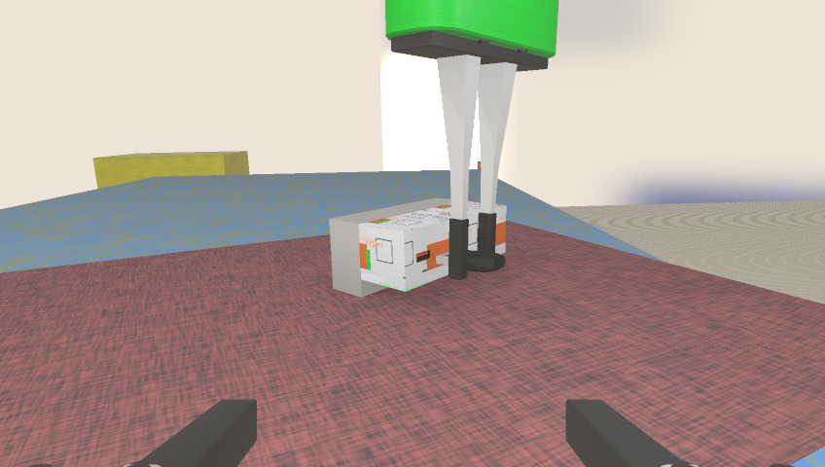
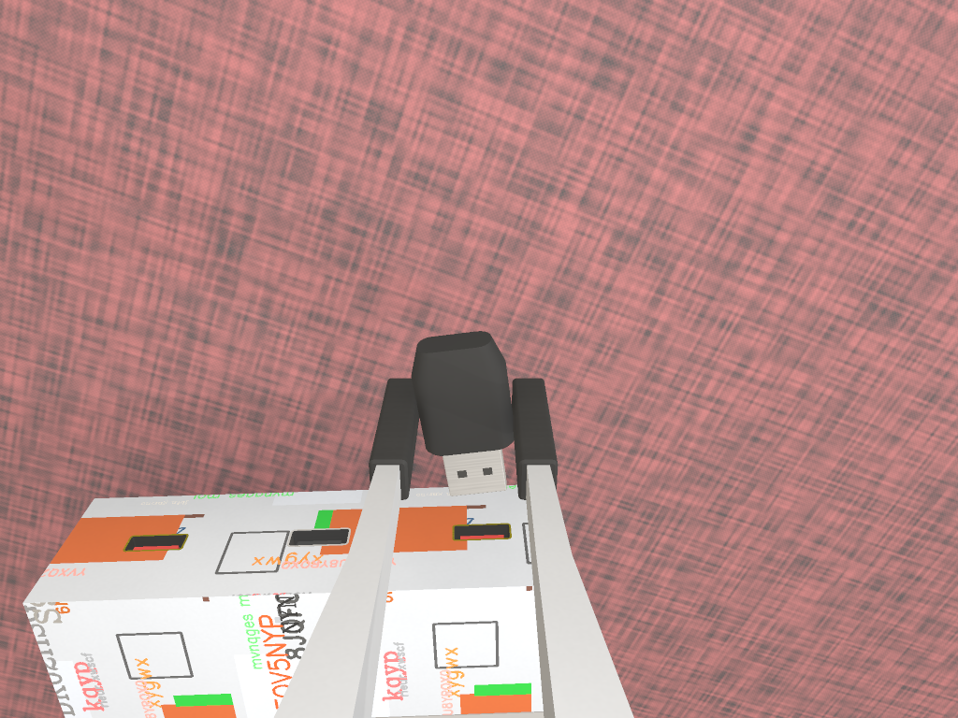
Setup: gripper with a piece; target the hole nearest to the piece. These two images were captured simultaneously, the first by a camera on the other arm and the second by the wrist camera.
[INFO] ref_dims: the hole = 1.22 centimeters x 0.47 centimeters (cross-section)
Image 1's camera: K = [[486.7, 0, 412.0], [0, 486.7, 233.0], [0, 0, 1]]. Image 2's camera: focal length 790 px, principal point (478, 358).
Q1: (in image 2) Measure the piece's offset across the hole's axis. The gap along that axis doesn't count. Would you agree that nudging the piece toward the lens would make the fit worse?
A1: Yes
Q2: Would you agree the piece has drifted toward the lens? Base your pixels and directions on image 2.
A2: Yes
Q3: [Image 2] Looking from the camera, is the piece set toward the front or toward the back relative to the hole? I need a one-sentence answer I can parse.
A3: It is set toward the front.
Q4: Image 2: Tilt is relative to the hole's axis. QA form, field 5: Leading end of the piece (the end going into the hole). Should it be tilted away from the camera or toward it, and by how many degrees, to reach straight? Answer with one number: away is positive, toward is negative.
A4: -3°
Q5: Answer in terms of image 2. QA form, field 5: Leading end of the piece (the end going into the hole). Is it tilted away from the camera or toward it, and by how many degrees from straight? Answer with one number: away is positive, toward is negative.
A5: 3°
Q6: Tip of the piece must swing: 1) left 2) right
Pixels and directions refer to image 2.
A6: 1
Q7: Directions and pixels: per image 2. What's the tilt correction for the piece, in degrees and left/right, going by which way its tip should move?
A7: 6° left
